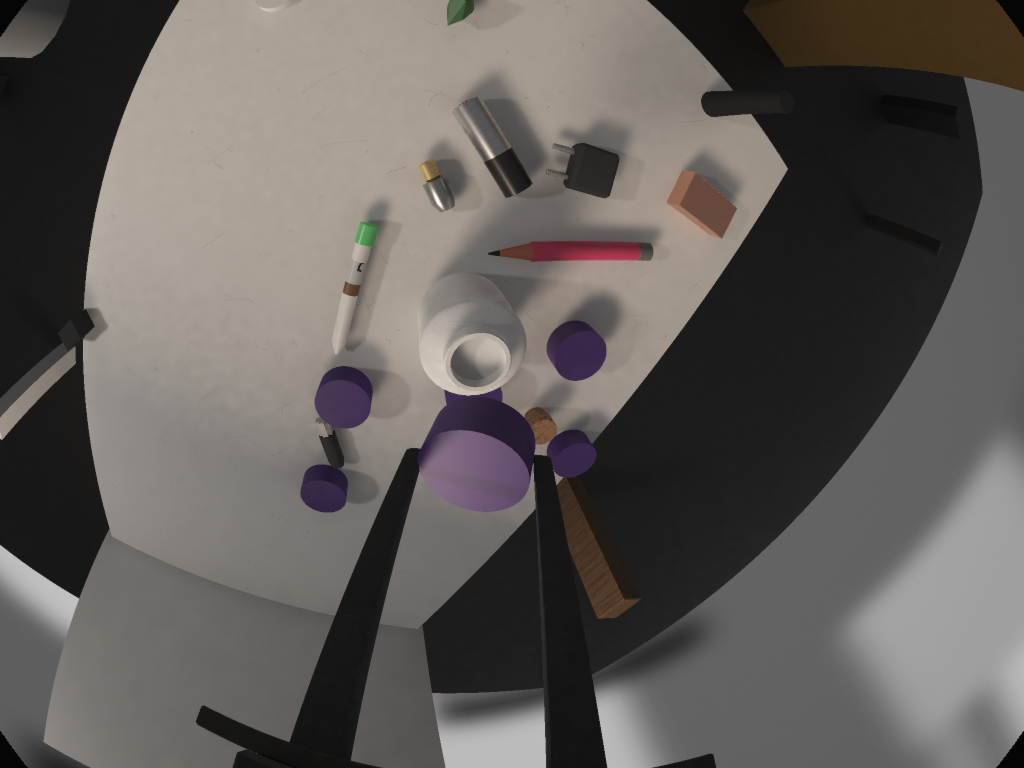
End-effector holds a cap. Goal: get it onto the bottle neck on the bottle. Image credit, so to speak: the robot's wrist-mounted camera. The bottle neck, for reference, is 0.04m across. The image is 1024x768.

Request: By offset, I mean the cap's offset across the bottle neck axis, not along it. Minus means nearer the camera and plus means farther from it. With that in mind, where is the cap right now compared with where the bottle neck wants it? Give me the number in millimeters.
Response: -1.8 mm
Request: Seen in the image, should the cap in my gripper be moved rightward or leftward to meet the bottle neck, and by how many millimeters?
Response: Rightward, 8.5 mm
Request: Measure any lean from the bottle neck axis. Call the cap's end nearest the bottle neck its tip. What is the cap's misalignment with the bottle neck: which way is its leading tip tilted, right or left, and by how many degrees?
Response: Right, 22 degrees
